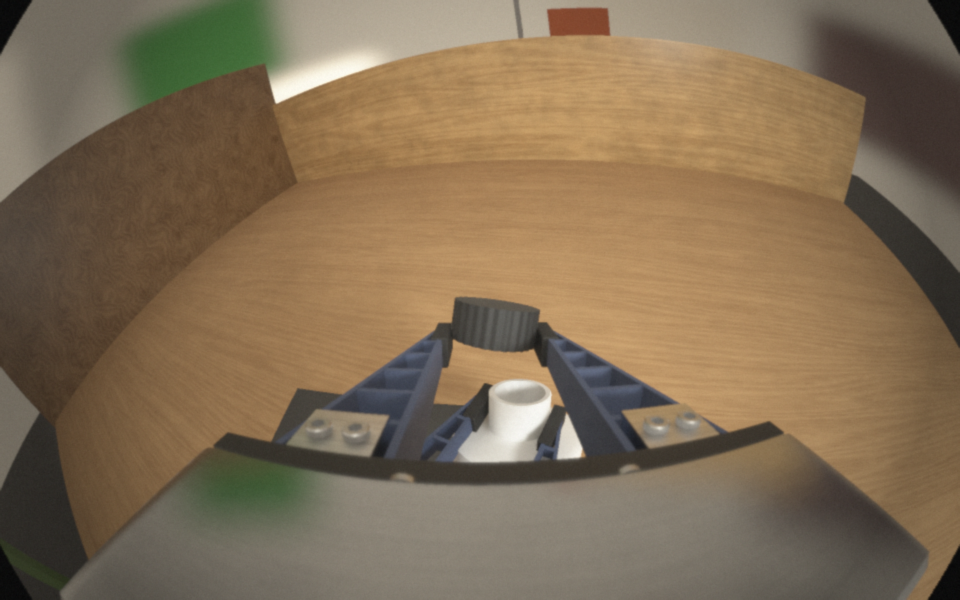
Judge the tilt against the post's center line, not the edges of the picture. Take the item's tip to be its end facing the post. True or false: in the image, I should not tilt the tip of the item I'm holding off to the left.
True
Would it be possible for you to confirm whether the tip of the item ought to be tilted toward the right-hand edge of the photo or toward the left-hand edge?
It ought to be tilted toward the right-hand edge.
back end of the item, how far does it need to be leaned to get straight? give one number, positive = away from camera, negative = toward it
-6°
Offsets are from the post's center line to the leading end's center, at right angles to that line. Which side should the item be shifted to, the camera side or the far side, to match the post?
The far side, 9.5 mm.
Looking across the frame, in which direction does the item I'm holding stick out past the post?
To the left.
